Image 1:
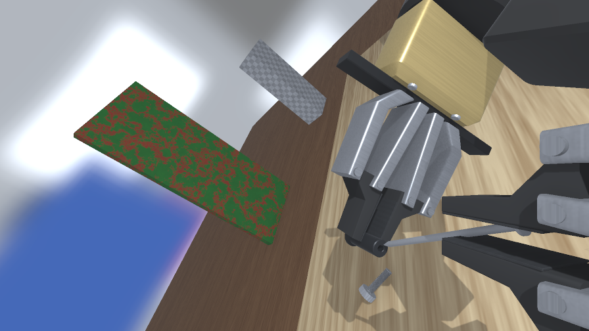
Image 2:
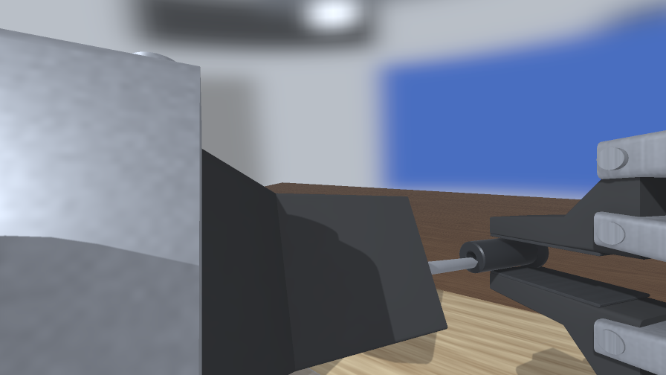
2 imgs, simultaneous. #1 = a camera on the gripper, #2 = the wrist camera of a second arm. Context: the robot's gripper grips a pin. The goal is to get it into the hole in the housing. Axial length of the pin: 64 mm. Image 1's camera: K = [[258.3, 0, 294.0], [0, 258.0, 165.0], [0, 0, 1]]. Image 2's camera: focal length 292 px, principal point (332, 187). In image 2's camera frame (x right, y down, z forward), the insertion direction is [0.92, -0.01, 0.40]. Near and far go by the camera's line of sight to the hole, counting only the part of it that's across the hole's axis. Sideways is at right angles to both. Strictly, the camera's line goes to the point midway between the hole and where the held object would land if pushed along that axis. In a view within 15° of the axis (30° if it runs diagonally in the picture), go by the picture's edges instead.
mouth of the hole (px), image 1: (380, 248)
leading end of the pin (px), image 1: (384, 244)
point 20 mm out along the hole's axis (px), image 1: (409, 262)
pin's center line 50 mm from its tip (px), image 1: (476, 231)
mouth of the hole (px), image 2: (470, 257)
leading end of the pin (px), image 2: (477, 261)
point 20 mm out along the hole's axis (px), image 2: (415, 265)
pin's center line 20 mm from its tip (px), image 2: (444, 266)
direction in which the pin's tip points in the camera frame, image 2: [0.73, 0.12, 0.68]
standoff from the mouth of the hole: 0.2 mm
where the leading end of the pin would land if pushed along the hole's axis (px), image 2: (477, 261)
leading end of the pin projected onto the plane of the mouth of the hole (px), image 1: (383, 244)

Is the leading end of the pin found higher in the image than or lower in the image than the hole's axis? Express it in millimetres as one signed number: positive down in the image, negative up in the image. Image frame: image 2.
1.5

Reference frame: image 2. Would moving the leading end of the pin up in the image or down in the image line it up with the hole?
up

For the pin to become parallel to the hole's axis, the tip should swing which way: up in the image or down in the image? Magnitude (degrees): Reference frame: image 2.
up, 0.6°

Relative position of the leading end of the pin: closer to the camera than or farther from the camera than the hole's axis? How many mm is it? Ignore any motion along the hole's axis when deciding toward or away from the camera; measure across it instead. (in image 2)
closer, 2.0 mm

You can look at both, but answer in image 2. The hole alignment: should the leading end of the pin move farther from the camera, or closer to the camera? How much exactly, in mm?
farther, 2.0 mm

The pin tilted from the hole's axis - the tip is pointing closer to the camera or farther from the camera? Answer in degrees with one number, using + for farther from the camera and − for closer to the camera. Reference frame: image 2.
20.8

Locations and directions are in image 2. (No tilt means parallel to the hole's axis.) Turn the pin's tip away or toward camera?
toward
